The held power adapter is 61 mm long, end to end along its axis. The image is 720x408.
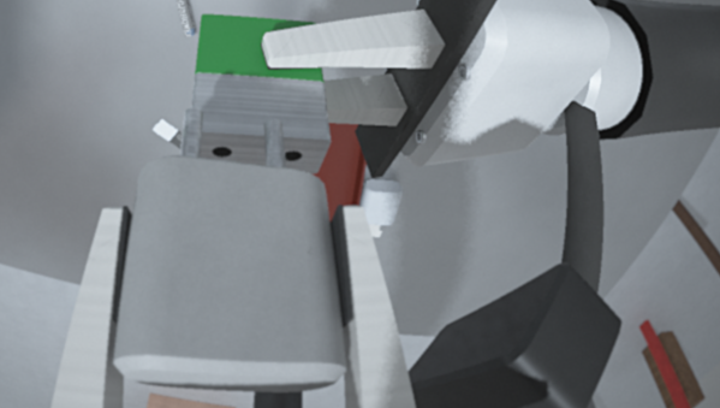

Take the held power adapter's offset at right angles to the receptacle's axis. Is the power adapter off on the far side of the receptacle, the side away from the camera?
No
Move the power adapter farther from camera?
Yes
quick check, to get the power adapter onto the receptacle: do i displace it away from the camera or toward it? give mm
away from the camera, 17.6 mm
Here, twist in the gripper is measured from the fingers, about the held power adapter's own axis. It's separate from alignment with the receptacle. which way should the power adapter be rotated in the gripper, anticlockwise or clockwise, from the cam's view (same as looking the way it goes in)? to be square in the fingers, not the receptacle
anticlockwise
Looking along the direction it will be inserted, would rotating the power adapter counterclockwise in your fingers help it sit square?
Yes
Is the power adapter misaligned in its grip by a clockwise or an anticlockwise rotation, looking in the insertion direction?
Clockwise
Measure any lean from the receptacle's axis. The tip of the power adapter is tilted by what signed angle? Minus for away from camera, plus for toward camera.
-8°
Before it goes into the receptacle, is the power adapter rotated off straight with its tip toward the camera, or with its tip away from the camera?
It's rotated with its tip away from the camera.
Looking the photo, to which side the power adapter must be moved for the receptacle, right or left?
Right
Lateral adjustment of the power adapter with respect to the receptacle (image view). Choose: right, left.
Right
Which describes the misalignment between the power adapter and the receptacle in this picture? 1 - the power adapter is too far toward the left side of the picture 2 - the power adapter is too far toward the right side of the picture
1
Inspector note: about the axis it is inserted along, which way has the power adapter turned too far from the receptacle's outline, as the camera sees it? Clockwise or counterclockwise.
clockwise
